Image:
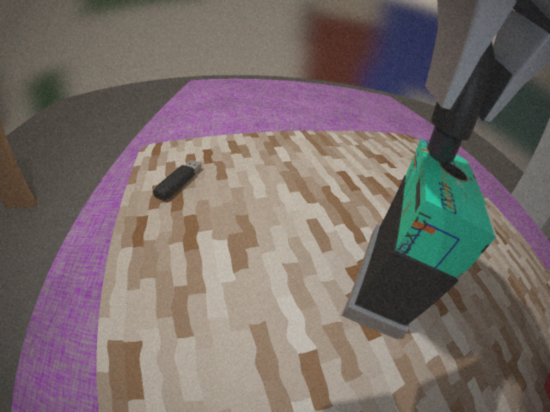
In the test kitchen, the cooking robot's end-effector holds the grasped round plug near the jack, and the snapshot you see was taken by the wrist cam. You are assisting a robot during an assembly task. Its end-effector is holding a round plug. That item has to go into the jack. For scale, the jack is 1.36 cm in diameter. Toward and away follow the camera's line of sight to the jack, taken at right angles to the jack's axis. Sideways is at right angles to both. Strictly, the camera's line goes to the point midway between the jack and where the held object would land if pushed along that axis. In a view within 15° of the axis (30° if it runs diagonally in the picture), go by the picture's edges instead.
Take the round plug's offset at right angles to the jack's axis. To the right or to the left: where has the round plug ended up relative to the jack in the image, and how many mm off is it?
To the left, 9 mm
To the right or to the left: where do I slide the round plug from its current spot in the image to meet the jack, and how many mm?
To the right, 9 mm
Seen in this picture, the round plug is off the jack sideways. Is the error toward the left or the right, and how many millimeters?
Toward the left, 9 mm
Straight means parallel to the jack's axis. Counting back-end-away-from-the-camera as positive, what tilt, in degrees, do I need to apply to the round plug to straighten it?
5 degrees
